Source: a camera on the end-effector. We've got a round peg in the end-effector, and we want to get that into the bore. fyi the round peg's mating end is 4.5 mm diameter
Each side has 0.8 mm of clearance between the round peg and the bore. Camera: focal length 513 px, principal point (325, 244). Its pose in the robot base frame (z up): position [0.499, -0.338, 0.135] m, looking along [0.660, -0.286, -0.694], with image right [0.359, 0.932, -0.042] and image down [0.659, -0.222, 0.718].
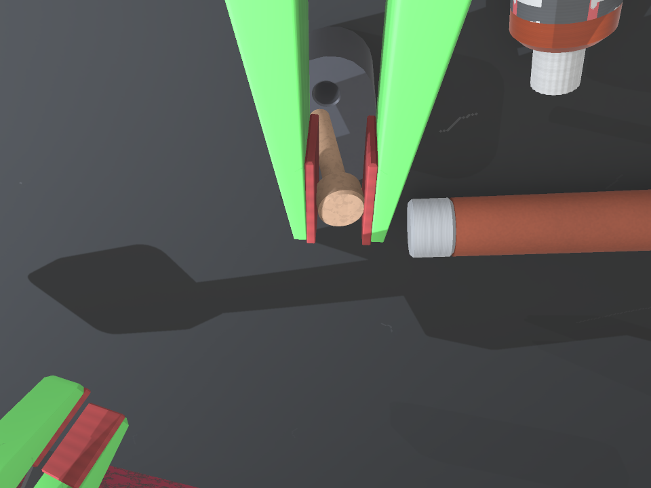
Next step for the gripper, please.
Tilt the round peg's back end 11° left, pivoting on its tip. Move the round peg 1.2 mm right and 0.6 mm farther from the camera. Then push it straight in.

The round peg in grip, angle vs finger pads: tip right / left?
Left

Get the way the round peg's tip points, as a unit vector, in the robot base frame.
[-0.08, -0.17, -0.98]

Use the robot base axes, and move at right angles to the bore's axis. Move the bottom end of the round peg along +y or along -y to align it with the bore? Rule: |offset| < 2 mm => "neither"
neither

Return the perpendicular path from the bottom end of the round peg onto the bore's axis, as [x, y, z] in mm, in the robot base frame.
[1.0, 0.8, 0.0]
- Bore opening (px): (326, 93)
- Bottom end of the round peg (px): (319, 118)
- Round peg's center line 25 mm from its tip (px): (338, 193)
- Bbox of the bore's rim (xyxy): [313, 81, 339, 105]
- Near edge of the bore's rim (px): (327, 82)
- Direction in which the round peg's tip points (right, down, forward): [-0.15, -0.72, 0.68]
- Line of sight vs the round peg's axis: 34°
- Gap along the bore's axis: 11.5 mm
